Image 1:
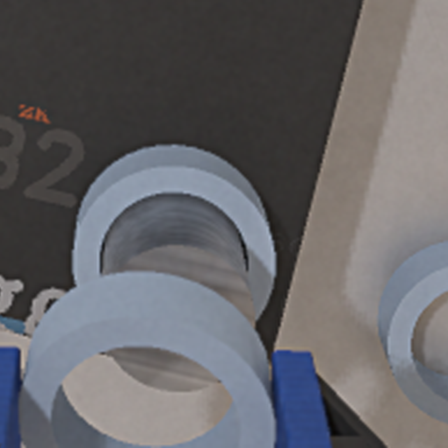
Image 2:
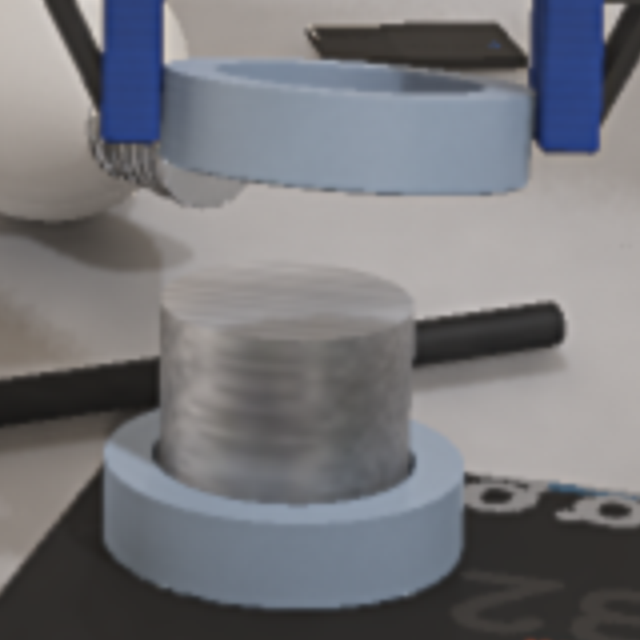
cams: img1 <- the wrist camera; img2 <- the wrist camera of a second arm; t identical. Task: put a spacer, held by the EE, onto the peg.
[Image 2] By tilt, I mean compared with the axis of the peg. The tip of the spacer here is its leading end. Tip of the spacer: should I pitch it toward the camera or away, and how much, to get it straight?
Away, 9°

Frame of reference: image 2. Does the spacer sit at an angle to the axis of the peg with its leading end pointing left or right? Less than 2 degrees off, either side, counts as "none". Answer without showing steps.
Left
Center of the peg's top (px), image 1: (177, 319)
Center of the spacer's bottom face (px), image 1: (147, 373)
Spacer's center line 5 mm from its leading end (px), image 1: (145, 406)
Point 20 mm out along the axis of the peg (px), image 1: (184, 419)
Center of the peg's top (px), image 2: (287, 300)
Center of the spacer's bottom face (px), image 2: (341, 170)
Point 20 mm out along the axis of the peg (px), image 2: (293, 72)
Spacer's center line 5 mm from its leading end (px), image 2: (346, 111)
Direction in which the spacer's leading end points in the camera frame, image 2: [-0.06, 0.99, 0.13]
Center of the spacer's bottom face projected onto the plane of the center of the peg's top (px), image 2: (337, 301)
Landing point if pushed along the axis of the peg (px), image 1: (146, 319)
